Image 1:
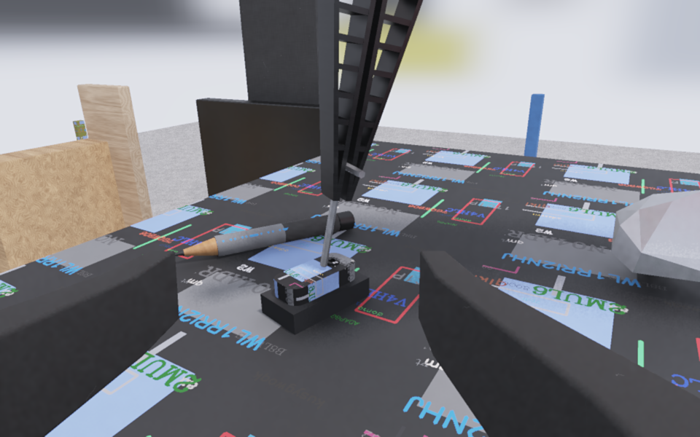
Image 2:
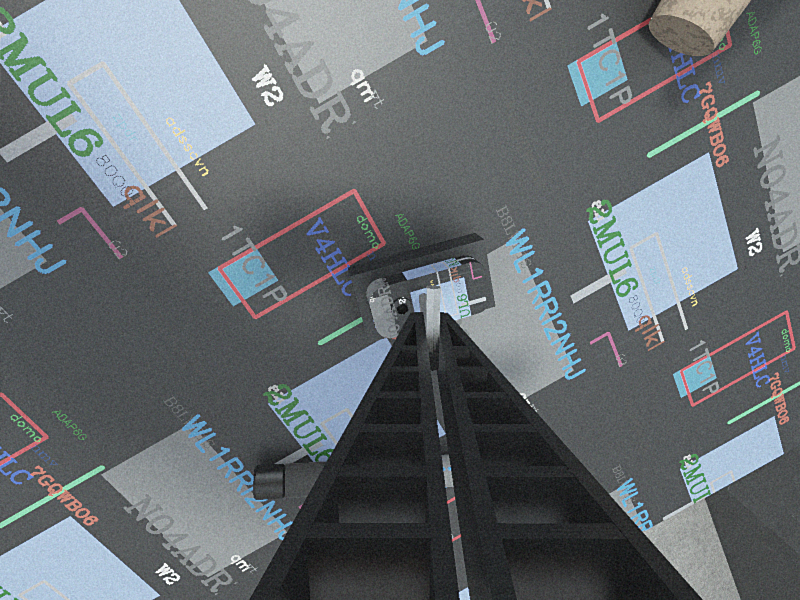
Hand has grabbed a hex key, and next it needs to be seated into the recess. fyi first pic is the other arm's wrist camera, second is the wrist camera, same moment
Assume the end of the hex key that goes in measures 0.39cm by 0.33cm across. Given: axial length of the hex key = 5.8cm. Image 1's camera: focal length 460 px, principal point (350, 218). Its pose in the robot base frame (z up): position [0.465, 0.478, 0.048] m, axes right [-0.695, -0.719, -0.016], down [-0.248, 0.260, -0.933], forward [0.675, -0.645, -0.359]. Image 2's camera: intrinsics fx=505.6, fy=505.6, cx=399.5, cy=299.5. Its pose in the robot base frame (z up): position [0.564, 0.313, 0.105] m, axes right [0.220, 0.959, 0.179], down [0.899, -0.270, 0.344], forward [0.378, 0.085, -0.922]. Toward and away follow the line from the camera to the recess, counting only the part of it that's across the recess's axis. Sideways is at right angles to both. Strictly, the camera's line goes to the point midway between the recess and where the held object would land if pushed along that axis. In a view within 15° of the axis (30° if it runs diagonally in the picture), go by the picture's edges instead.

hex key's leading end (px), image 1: (323, 265)
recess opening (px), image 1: (332, 260)
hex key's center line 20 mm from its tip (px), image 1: (329, 231)
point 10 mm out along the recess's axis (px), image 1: (331, 243)
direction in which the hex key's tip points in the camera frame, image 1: [-0.17, 0.93, 0.31]
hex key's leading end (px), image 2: (423, 297)
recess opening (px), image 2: (402, 309)
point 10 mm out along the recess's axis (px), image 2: (407, 319)
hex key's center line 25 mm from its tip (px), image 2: (426, 320)
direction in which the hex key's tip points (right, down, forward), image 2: [0.01, -0.30, 0.96]
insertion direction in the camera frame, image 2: [-0.18, -0.34, 0.92]
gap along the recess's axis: 0.5 mm
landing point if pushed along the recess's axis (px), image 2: (423, 297)
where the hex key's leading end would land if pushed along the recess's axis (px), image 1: (323, 266)
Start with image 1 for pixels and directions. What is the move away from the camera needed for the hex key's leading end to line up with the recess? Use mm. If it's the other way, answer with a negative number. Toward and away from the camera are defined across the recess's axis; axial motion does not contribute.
7.3
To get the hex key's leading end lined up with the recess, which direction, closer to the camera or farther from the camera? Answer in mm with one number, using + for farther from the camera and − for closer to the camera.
7.3
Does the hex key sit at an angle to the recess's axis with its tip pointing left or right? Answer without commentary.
left
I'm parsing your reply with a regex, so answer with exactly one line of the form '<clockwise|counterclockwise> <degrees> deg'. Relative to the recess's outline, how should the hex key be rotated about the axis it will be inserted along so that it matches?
counterclockwise 13 deg
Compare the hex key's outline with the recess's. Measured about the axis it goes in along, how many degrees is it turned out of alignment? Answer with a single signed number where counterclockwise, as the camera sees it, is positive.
-13 degrees
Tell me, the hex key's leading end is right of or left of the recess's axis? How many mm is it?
4.9 mm left
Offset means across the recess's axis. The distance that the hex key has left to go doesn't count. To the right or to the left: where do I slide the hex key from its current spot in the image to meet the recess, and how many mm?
To the right, 4.9 mm
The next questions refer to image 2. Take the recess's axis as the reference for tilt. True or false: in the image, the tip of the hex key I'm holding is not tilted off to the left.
True
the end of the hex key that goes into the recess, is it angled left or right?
right
